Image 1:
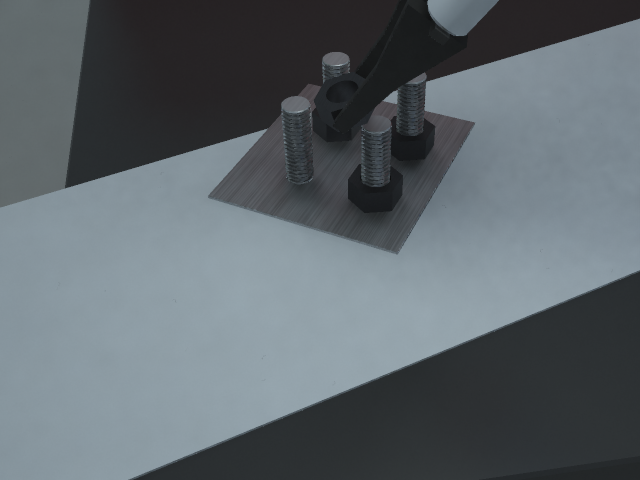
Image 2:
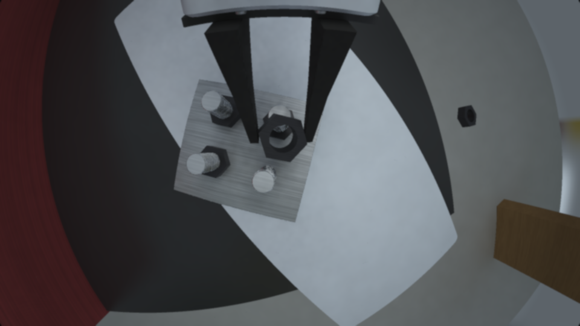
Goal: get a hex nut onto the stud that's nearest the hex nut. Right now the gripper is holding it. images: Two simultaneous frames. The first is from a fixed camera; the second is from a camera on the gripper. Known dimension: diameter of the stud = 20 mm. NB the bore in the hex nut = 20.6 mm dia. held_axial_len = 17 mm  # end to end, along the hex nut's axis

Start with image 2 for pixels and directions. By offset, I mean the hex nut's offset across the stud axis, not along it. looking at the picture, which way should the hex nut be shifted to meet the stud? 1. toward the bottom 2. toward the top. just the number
2

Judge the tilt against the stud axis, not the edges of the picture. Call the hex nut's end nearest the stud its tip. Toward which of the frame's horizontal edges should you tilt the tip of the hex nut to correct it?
Toward the bottom edge

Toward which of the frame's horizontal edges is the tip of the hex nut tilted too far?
Toward the top edge

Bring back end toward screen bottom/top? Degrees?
Toward screen top, 13.3°

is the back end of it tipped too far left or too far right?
right

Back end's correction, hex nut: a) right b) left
b

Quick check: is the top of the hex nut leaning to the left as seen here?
No.
